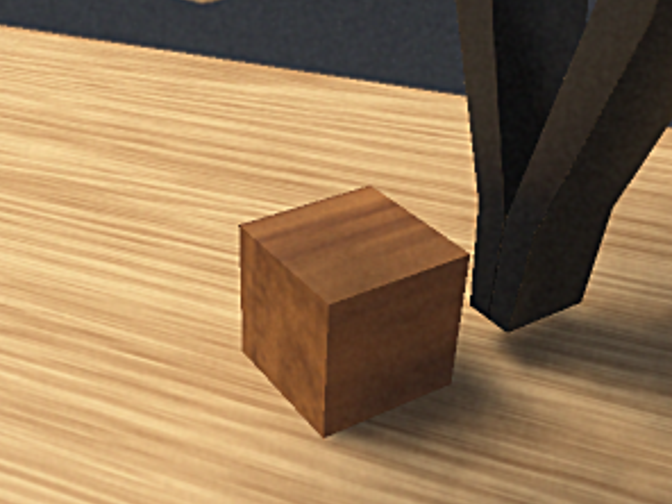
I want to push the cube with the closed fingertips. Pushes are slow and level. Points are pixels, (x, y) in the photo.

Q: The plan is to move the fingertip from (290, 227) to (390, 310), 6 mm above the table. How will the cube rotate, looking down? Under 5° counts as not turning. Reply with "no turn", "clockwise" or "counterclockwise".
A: clockwise
